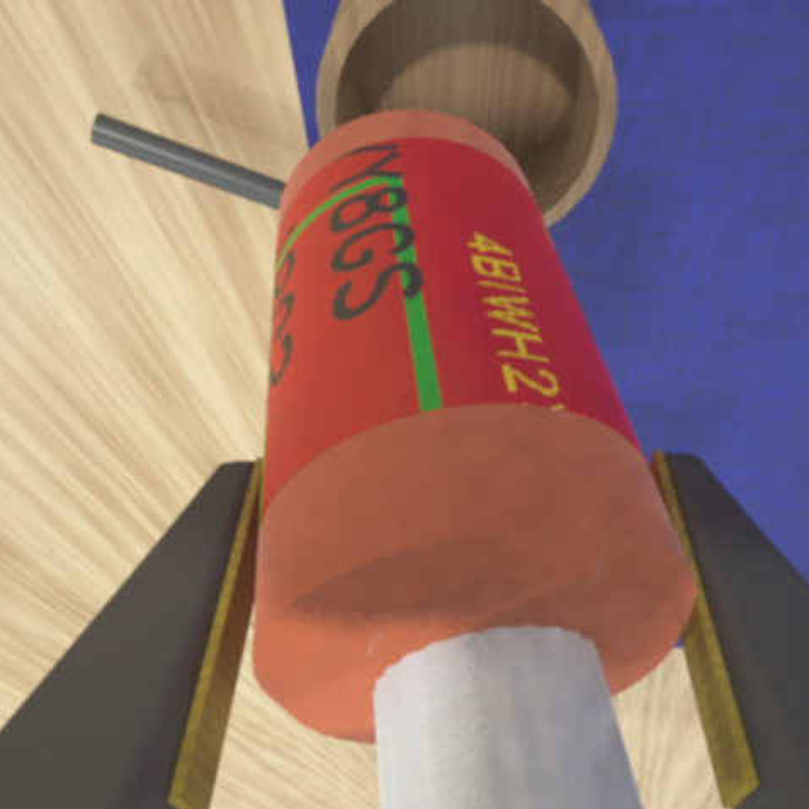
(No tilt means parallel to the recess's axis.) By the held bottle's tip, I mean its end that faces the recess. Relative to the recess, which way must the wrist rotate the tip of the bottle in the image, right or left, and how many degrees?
Right, 8 degrees
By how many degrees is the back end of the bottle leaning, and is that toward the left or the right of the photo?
8°, toward the right.
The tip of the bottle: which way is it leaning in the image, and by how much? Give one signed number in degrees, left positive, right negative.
8°
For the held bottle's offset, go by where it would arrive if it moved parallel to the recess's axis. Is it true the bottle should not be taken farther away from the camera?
Yes
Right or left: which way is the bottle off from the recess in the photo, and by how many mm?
Left, 7.6 mm
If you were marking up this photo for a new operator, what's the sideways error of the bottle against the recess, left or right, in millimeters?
Left, 7.6 mm
